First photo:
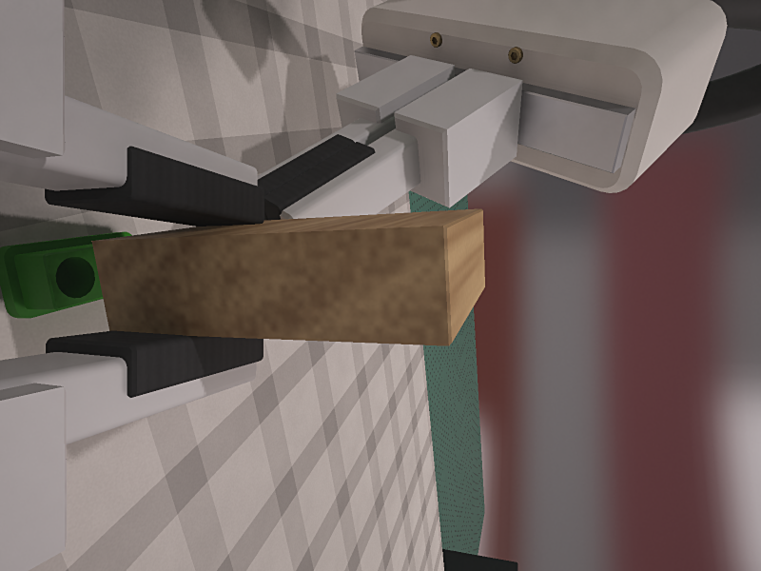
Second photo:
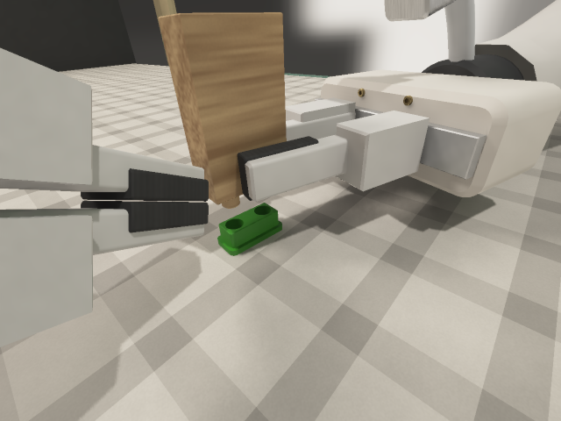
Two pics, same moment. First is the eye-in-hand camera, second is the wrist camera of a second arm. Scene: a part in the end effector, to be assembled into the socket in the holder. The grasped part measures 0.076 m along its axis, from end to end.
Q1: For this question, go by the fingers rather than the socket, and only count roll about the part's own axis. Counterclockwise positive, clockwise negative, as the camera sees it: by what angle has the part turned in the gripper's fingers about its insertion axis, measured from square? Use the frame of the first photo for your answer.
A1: 11.3°
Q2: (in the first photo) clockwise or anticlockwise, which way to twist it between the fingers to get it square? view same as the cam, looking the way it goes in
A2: clockwise
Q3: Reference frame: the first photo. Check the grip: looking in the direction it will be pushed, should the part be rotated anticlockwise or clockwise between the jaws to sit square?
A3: It should be rotated clockwise between the jaws.
